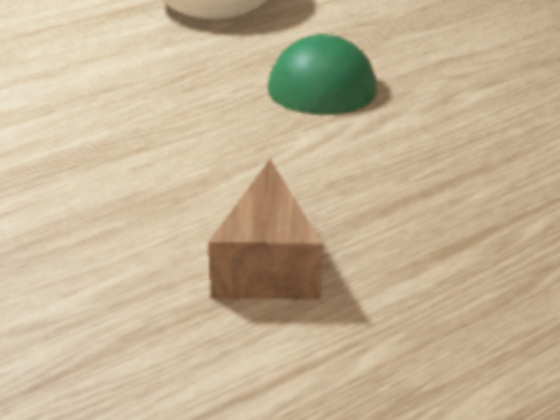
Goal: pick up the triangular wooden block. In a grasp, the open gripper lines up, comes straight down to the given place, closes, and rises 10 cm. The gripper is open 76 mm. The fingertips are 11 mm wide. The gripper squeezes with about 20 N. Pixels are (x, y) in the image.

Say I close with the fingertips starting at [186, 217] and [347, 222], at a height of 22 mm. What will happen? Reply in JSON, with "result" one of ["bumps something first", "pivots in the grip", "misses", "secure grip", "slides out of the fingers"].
{"result": "secure grip"}
